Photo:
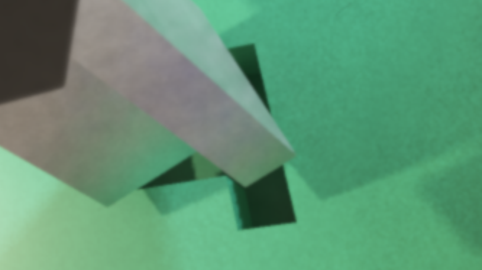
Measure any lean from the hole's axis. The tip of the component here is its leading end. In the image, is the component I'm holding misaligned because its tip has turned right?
Yes
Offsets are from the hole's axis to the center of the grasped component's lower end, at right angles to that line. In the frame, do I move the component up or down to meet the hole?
down
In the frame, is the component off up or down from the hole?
up
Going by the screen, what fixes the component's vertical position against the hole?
Bring it lower
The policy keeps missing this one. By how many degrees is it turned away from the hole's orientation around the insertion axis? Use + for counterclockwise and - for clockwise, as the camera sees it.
20.5°
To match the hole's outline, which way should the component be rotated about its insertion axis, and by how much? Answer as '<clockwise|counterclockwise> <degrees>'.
clockwise 20.5
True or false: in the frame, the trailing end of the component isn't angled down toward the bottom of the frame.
True
